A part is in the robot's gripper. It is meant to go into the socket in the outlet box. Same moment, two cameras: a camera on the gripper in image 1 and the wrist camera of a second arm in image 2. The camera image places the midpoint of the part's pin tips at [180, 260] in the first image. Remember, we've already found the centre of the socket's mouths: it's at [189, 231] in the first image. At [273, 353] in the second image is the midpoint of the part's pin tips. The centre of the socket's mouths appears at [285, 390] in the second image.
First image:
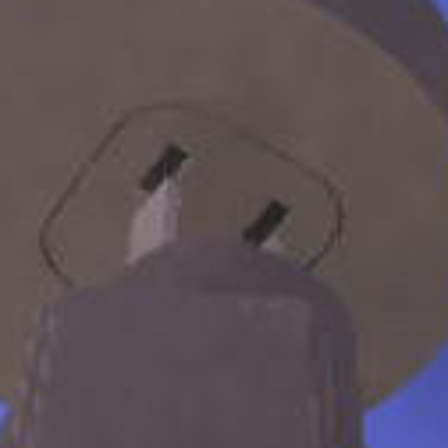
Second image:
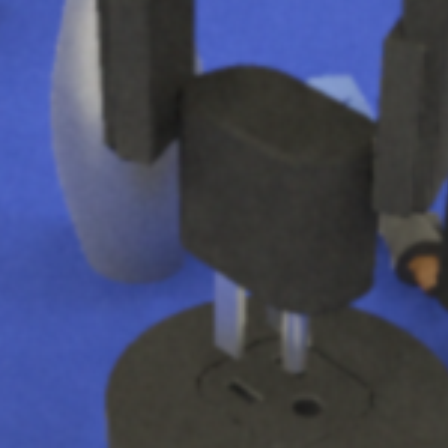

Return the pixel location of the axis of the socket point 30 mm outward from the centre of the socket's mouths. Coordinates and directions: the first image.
[151, 437]
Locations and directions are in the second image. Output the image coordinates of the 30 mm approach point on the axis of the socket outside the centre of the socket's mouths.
[292, 256]
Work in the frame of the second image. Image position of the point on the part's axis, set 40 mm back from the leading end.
[279, 150]
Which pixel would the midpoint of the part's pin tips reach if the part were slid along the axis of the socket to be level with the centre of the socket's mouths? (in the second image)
[272, 387]
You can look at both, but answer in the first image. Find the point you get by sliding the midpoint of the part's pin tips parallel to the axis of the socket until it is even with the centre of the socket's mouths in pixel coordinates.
[189, 211]
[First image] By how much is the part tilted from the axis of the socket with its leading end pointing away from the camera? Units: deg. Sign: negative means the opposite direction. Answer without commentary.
+2
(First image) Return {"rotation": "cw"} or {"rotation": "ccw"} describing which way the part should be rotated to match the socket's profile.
{"rotation": "ccw"}
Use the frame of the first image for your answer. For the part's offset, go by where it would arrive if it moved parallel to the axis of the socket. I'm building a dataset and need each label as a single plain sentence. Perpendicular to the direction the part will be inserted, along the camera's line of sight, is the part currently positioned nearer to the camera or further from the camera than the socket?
It is positioned nearer to the camera.
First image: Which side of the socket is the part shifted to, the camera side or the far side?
The camera side, 3 mm.
